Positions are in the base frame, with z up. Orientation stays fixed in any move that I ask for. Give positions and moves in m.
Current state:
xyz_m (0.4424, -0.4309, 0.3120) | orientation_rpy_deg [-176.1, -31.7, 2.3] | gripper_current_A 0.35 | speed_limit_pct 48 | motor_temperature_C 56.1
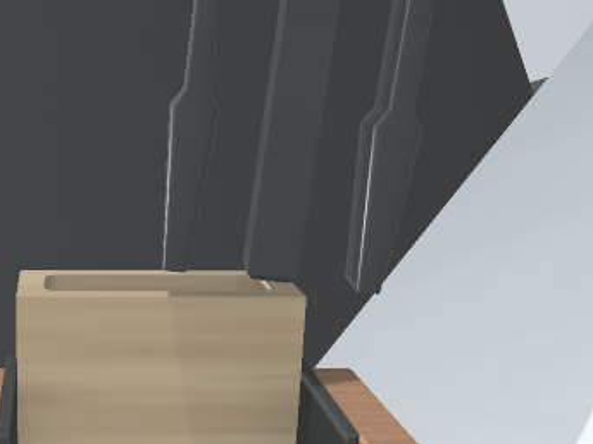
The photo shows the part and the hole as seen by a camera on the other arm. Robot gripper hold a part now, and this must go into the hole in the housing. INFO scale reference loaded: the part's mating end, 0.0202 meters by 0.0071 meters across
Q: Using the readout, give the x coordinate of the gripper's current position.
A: 0.4424
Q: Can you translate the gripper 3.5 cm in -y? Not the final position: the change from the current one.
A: (0.0000, -0.0350, 0.0000)
